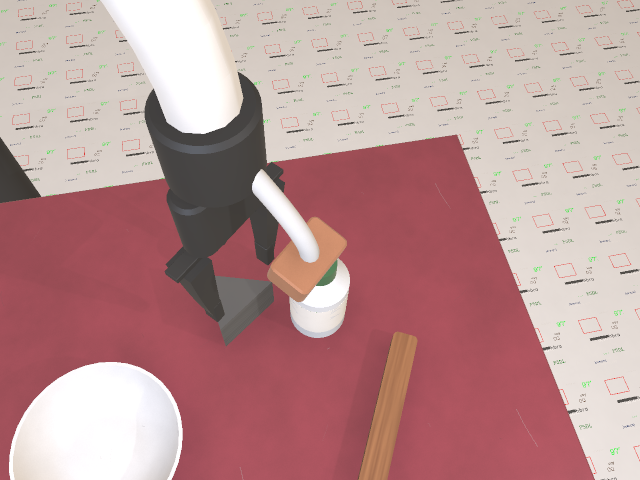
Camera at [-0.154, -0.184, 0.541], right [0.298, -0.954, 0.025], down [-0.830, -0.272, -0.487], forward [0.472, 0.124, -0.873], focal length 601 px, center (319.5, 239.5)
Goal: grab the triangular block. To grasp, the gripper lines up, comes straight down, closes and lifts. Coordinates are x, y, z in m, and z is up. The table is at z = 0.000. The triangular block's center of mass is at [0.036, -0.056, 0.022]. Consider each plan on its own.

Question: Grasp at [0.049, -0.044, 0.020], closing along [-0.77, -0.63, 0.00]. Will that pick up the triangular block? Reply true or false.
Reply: false

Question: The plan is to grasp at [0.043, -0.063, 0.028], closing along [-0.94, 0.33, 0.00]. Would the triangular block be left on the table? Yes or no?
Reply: Yes
